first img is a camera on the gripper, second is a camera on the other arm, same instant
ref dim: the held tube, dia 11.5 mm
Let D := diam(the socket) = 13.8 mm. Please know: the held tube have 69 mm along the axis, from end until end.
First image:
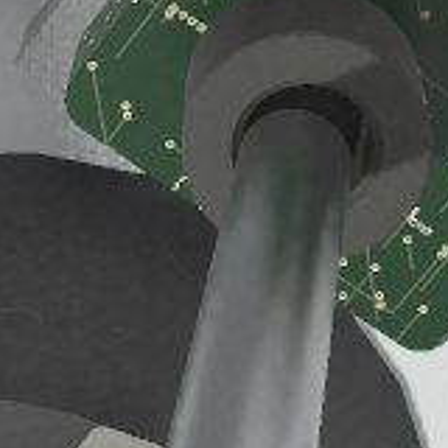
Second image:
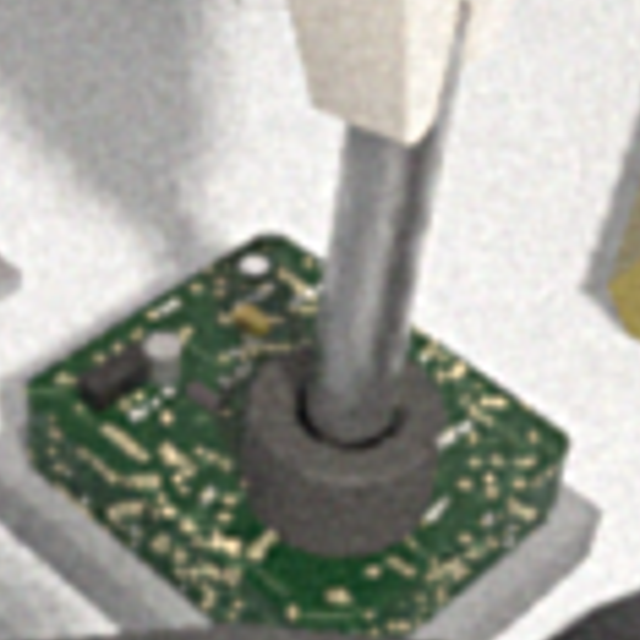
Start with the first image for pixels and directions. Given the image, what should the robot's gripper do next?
Swing the held tube's back end 6° right, pivoting on its tip. Shift the held tube 1.3 mm right. Then guide it straight in.
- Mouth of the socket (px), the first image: (307, 150)
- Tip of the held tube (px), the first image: (294, 160)
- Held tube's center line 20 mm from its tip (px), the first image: (276, 260)
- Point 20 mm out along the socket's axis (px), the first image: (313, 243)
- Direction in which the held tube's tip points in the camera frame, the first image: [0.14, -0.26, 0.96]
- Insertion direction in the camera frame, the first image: [0.03, -0.24, 0.97]
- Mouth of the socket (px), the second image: (347, 406)
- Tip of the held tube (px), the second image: (349, 405)
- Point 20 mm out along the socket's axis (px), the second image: (361, 295)
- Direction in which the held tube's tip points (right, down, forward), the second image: [-0.04, 0.56, 0.83]
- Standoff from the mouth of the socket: 1.7 mm
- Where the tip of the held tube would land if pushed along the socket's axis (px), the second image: (348, 414)
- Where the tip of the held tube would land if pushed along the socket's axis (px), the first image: (294, 153)
